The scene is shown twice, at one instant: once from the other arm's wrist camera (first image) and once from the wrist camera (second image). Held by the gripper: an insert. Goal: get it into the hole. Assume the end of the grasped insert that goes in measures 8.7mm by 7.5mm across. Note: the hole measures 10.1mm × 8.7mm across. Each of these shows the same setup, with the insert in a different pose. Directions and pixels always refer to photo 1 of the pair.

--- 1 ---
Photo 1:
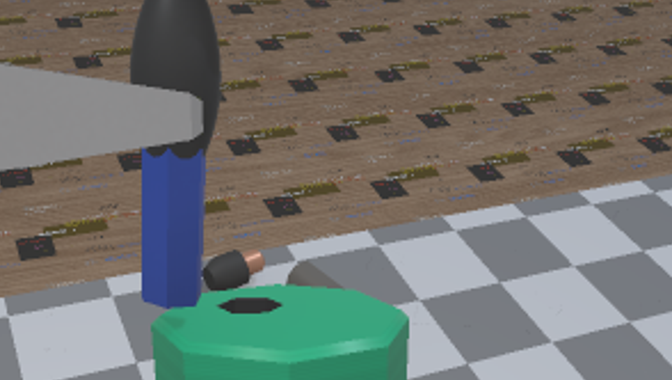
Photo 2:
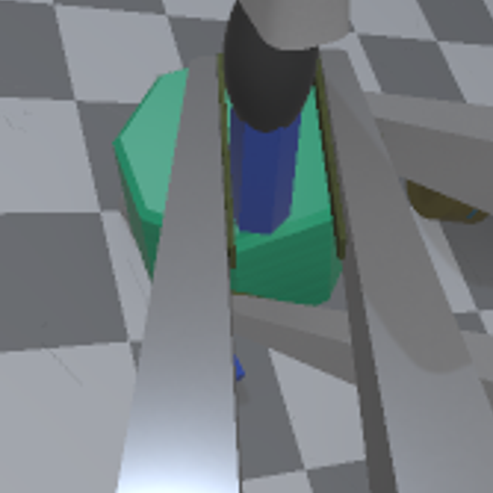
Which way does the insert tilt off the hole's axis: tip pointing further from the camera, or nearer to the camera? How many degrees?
Further, 4°
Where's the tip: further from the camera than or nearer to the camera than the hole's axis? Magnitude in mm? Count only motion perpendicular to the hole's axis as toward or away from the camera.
Nearer, 7 mm

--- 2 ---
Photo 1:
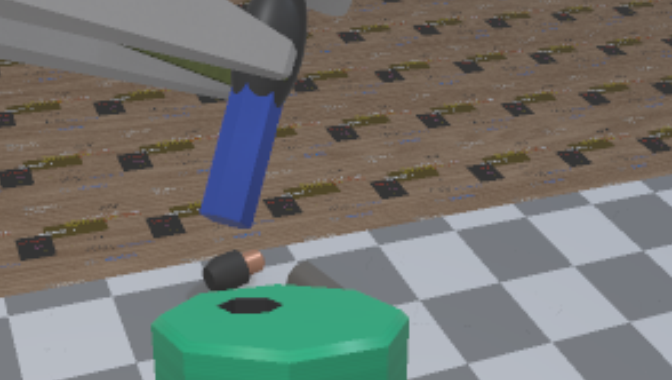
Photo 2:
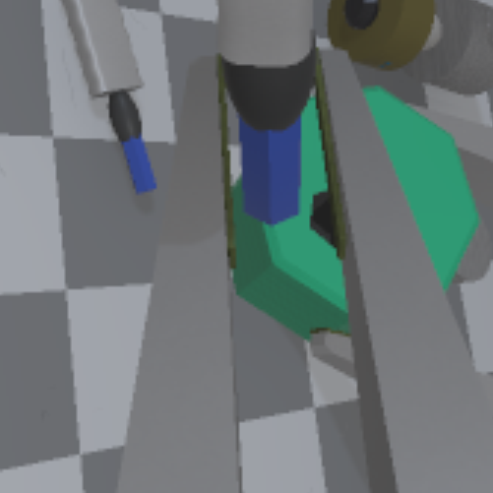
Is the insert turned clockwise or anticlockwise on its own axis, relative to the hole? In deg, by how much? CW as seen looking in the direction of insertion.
Anticlockwise, 3°
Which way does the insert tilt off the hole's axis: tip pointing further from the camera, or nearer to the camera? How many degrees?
Nearer, 18°
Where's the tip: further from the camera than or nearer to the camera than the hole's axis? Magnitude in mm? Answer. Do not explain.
Further, 13 mm

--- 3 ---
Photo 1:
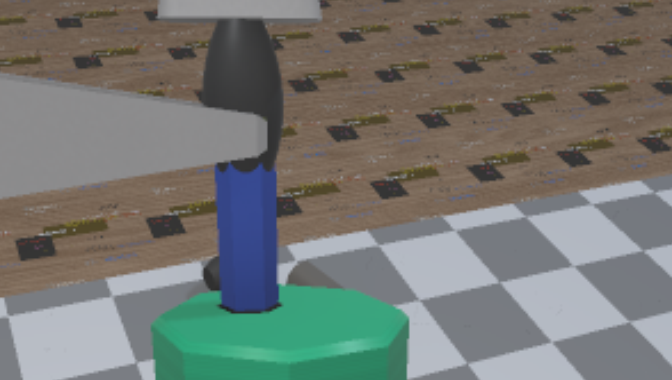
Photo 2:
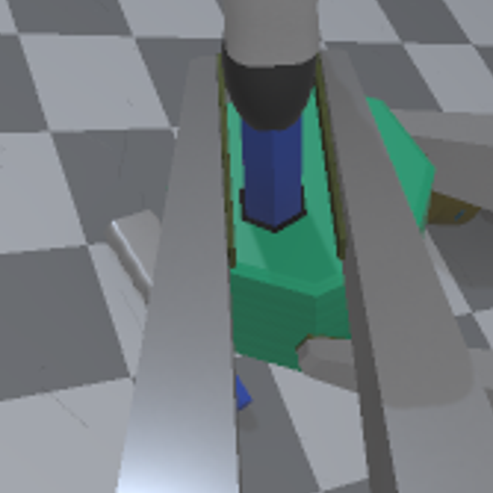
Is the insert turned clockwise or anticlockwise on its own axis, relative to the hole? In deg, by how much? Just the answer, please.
0°
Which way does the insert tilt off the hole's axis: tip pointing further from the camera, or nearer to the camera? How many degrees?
0°
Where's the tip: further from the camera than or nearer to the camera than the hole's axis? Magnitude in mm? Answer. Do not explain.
0 mm

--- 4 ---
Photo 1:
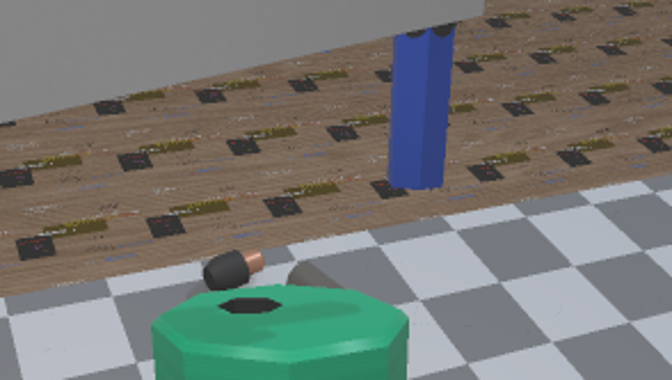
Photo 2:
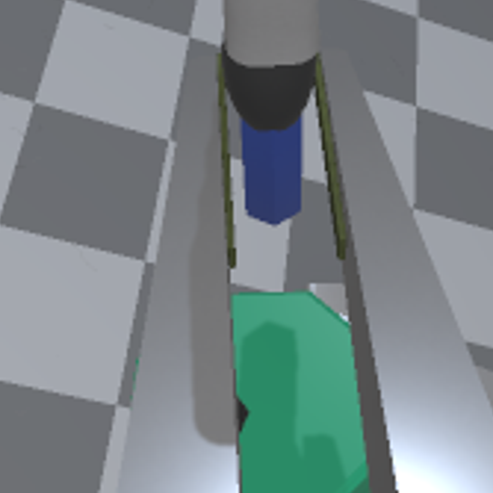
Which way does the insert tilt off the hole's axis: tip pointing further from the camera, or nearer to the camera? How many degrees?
Further, 4°
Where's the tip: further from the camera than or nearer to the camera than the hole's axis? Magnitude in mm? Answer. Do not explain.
Further, 3 mm

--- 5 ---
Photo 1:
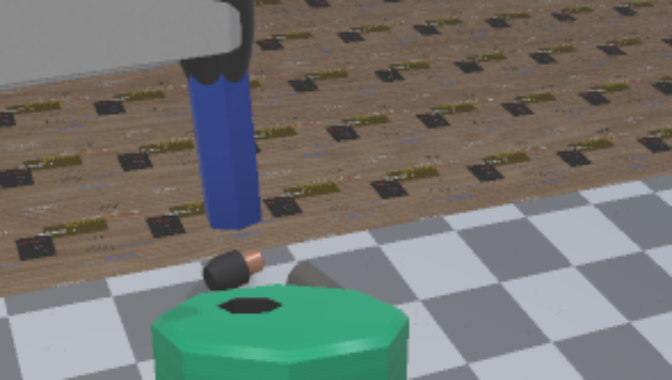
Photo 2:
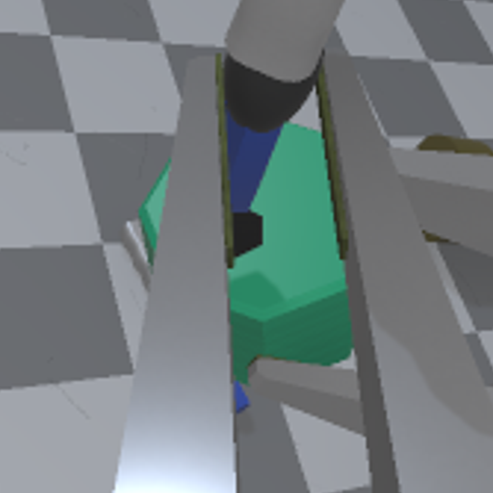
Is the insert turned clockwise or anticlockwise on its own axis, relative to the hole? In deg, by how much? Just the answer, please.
Clockwise, 20°
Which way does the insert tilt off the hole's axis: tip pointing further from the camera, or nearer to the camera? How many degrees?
Further, 13°
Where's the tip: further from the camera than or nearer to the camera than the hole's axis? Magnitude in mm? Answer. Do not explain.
0 mm
